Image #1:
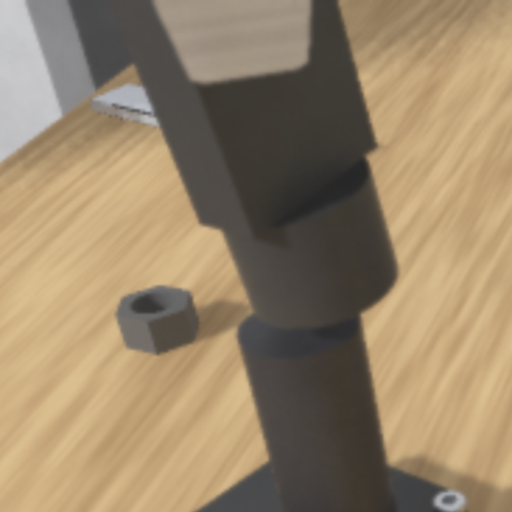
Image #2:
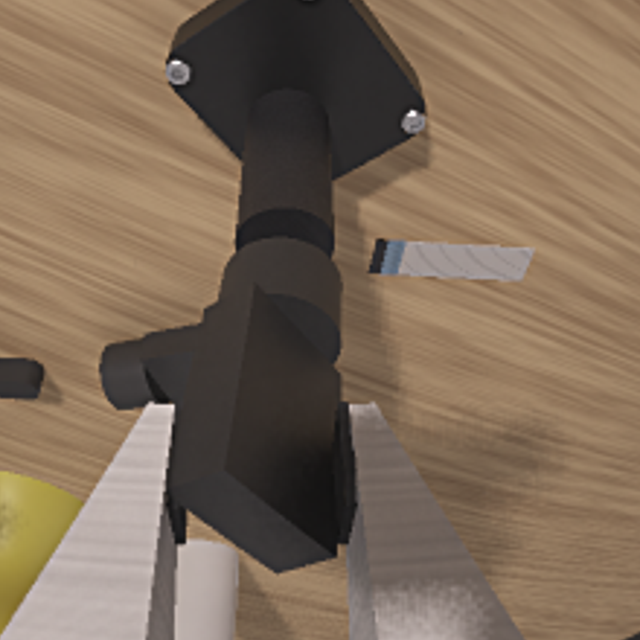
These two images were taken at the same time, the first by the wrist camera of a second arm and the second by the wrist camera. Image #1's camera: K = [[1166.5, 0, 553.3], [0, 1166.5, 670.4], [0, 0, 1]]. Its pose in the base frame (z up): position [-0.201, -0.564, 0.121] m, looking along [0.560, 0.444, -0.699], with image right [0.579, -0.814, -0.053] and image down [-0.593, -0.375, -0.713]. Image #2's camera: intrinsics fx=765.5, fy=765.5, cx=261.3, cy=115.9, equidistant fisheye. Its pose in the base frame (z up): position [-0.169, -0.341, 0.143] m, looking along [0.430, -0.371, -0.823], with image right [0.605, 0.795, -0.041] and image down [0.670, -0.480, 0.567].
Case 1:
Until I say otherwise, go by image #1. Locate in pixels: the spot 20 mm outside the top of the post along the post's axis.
[274, 214]
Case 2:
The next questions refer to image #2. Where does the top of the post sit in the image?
[284, 245]
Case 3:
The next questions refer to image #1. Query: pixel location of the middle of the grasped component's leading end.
[325, 286]
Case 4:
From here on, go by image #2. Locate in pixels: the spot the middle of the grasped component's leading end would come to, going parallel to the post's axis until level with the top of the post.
[282, 263]
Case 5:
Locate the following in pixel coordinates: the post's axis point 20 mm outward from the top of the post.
[282, 313]
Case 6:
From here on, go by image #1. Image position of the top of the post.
[299, 326]
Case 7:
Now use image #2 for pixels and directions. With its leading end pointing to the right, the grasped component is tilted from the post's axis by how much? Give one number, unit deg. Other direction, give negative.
+3
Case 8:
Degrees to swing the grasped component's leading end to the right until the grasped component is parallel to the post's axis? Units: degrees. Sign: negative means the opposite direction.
-3
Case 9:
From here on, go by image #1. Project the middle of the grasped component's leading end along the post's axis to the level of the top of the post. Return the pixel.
[332, 320]
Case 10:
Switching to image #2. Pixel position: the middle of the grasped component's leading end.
[282, 284]
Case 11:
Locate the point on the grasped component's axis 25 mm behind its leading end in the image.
[272, 366]
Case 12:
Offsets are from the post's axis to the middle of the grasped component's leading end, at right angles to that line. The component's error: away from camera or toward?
Away from the camera.
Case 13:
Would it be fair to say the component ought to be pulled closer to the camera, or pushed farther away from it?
pulled
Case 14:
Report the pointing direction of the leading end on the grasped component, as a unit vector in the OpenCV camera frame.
[0.10, -0.46, 0.88]
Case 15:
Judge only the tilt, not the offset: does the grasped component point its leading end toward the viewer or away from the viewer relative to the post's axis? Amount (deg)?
7° away
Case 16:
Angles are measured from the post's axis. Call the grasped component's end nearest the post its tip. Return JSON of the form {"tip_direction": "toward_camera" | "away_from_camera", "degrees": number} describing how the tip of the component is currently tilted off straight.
{"tip_direction": "away_from_camera", "degrees": 7}
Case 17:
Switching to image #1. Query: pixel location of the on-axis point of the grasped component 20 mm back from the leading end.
[287, 175]
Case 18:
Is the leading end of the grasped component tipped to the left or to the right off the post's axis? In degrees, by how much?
7° right
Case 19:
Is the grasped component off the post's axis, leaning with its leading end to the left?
No
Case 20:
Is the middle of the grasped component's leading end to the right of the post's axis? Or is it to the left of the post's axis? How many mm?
6 mm right
